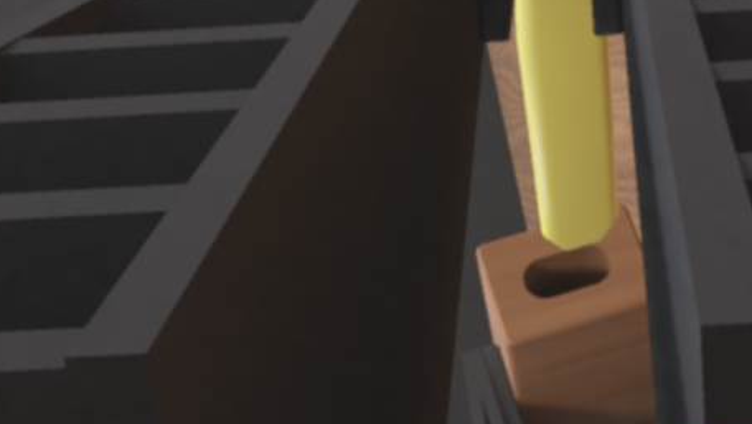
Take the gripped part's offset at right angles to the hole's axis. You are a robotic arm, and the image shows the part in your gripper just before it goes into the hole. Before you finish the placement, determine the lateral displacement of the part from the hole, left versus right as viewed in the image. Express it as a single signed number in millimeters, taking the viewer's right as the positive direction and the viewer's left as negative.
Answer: +2.2 mm

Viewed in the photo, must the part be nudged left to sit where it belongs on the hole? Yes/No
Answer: Yes

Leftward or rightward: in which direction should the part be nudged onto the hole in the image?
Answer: Leftward

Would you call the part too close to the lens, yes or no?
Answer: Yes
